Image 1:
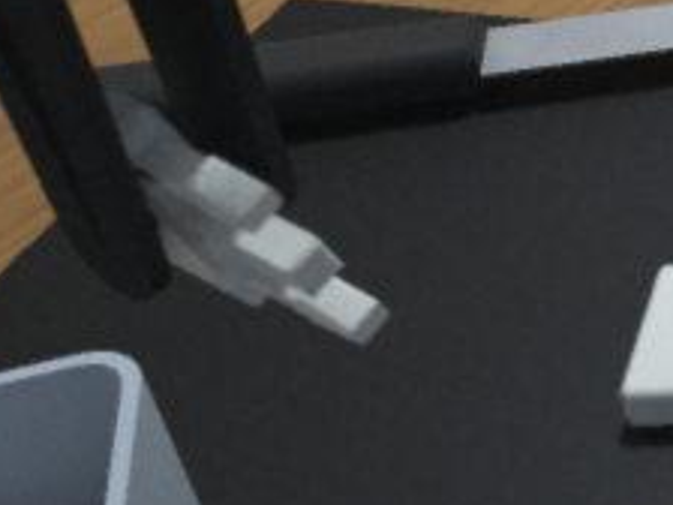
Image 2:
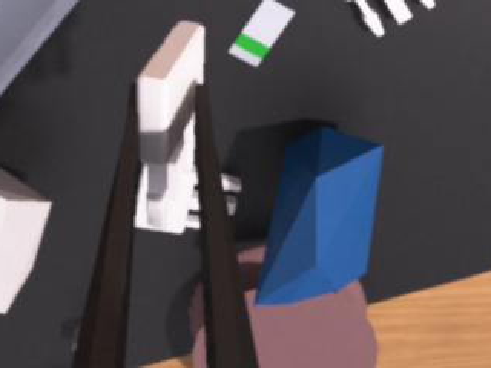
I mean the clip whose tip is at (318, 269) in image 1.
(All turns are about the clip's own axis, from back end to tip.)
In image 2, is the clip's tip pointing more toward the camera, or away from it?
Away
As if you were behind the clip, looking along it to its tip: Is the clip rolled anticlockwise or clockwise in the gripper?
Clockwise
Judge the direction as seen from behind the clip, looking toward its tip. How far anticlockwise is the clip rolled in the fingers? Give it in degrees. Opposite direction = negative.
-18.1
